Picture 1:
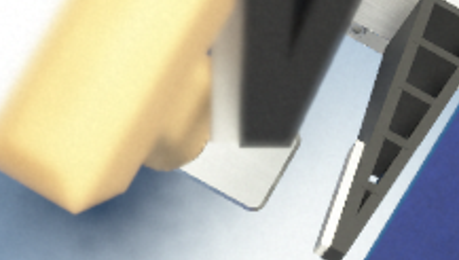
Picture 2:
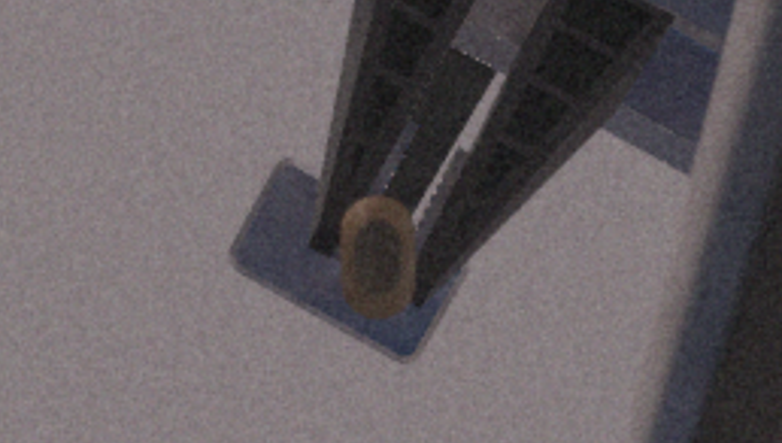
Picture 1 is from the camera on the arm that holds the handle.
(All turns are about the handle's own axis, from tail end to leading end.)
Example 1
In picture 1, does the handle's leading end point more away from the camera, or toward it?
away
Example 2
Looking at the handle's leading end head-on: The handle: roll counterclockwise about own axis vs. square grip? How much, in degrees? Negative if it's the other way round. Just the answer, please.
29.7
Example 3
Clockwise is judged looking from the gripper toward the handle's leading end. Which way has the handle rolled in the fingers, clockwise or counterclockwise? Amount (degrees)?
clockwise, 29.7°
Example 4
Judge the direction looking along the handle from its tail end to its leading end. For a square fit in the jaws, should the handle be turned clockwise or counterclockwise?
counterclockwise
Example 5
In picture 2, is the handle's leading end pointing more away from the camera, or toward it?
toward
